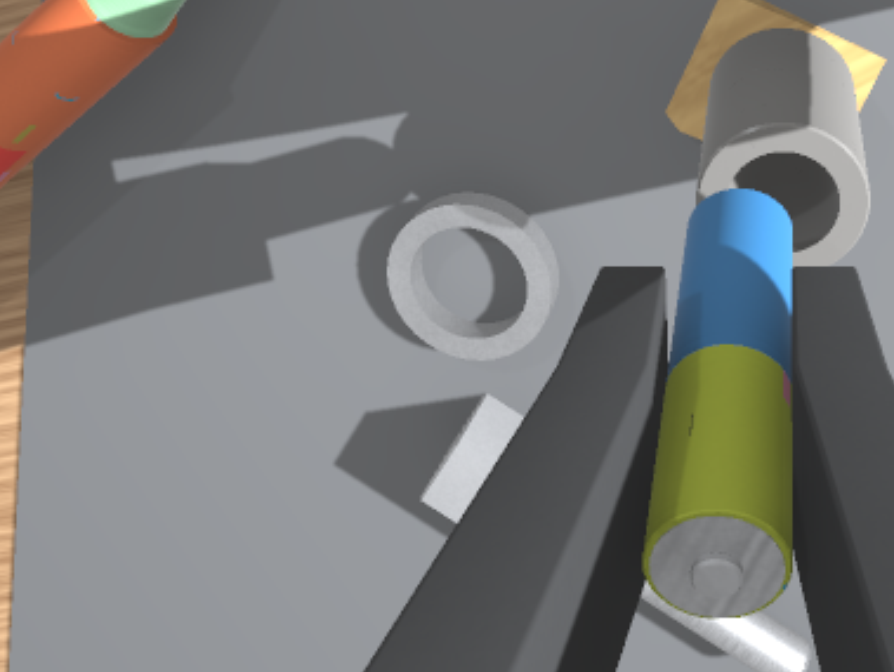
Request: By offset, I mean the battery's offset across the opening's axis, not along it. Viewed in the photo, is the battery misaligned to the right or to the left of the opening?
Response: Left

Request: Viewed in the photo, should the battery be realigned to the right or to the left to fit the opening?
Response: Right

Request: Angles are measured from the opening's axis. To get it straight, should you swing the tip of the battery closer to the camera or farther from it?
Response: farther

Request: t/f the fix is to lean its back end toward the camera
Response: true
